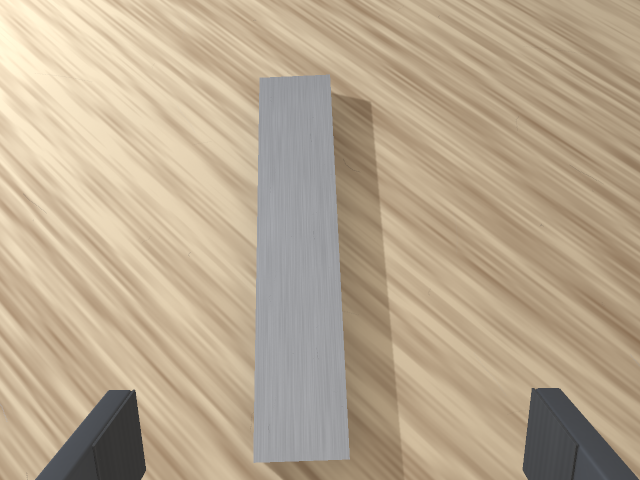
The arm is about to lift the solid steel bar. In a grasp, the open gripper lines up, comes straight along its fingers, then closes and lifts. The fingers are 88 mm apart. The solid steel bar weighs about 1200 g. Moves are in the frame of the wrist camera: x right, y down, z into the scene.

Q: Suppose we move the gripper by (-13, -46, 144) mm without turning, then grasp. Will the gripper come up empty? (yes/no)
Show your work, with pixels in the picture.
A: Open fingertips: (220, 236) and (381, 234)
Their height above the table: 10 mm
Way in: clear.
The fingers overlap it by 15 mm from their tips.
Width at the pads: 43 mm
Once gripped, the pads press on it head-on.
Weight: about 1200 g
Center of mass: (298, 244)
The pads can hold that.
Answer: no
